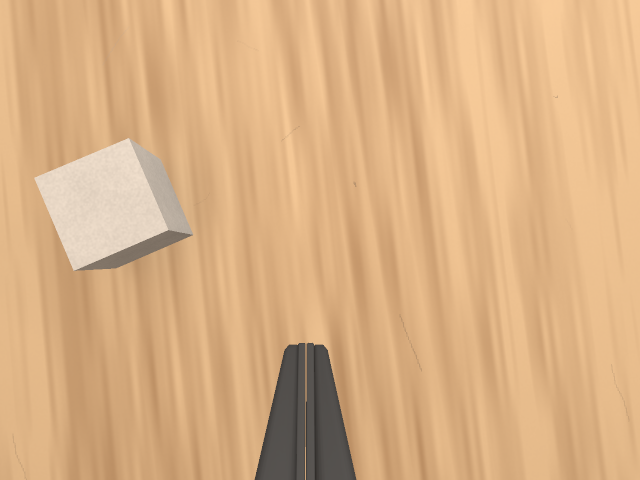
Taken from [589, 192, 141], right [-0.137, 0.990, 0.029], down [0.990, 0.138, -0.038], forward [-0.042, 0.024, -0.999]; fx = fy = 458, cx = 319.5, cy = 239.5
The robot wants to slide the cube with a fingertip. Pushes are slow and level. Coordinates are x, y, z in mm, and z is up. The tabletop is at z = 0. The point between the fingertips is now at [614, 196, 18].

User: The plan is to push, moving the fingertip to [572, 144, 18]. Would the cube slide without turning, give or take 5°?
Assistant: No.
